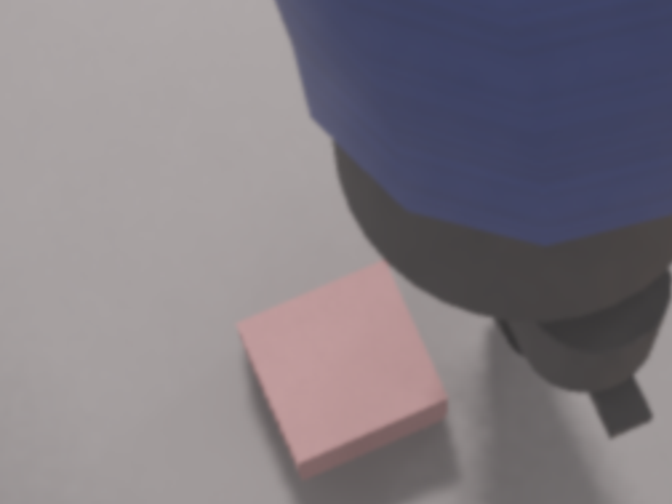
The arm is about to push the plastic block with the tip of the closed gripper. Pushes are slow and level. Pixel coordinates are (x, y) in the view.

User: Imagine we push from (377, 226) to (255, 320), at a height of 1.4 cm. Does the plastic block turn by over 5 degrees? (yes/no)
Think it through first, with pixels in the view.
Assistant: In the view, it goes mostly left.
The center of mass is at (343, 371). Projected to the push's height, it's at (342, 367).
The push's line passes above the center of mass.
Pushing left, above the center of mass, turns it counterclockwise.
Answer: yes
